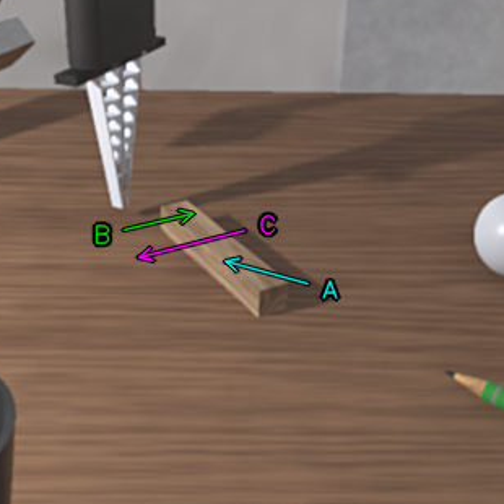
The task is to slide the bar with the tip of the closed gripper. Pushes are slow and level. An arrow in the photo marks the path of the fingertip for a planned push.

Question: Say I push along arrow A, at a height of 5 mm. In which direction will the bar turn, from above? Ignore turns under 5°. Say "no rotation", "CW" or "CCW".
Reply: CW
